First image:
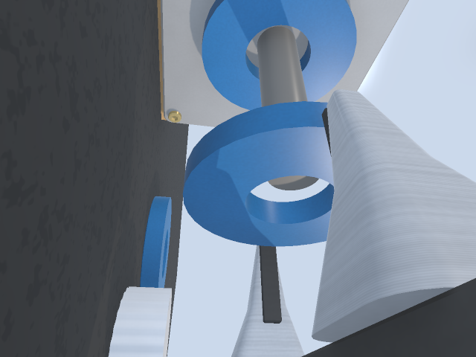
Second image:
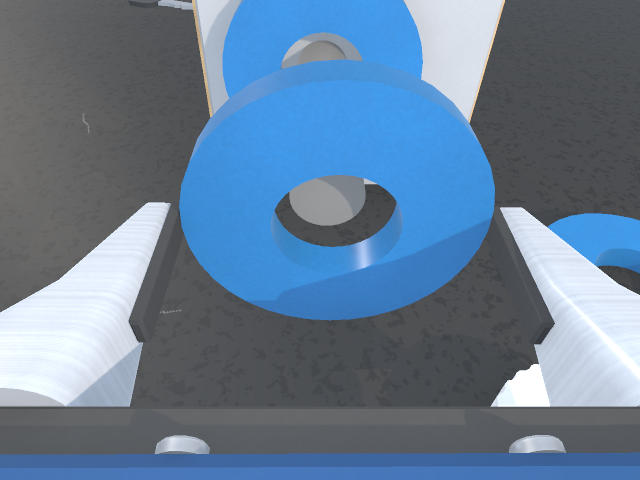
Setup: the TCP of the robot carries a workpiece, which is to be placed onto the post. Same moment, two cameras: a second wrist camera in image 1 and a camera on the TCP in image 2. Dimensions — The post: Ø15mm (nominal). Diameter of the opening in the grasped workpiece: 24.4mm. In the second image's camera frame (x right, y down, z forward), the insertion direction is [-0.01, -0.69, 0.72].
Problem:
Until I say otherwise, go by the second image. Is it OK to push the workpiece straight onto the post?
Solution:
Yes. It's lined up and straight, so slide it straight on.
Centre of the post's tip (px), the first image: (293, 175)
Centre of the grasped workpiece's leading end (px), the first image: (288, 179)
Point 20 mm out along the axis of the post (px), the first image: (302, 242)
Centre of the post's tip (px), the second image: (327, 197)
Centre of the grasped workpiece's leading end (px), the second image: (335, 203)
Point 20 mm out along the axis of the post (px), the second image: (330, 273)
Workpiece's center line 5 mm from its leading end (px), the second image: (336, 219)
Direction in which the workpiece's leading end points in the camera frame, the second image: [-0.02, -0.69, 0.72]
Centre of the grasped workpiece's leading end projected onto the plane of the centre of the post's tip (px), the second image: (335, 202)
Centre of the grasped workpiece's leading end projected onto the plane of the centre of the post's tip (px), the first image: (288, 178)
